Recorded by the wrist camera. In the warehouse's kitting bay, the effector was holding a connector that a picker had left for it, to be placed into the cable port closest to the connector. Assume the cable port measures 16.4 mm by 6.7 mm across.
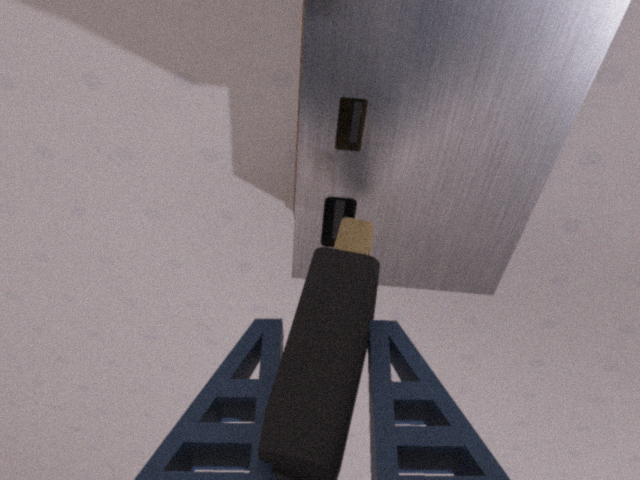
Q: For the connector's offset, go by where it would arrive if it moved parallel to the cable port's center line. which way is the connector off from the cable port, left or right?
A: right
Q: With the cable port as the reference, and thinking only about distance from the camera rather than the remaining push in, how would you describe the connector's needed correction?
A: Further from the camera
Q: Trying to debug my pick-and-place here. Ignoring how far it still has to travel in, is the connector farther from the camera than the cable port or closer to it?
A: Closer
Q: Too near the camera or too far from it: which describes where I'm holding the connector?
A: Too near the camera.
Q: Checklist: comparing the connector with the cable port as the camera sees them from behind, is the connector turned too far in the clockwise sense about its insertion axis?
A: No
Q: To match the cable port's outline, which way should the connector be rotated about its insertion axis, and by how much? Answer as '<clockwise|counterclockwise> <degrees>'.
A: clockwise 4
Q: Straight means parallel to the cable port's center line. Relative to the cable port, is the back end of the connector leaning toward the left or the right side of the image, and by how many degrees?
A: Toward the left side, 10 degrees
